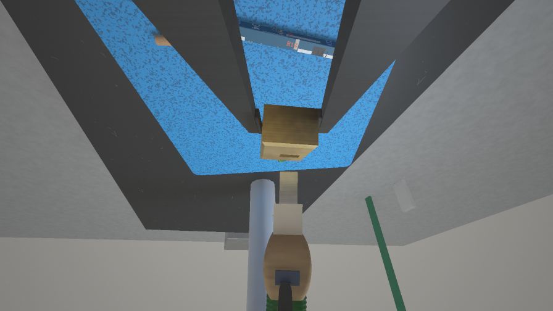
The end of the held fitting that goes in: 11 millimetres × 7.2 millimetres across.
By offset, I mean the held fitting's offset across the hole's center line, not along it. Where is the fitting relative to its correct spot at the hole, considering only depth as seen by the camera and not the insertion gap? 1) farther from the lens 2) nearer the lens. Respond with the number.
1

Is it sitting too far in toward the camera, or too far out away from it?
Too far out away from it
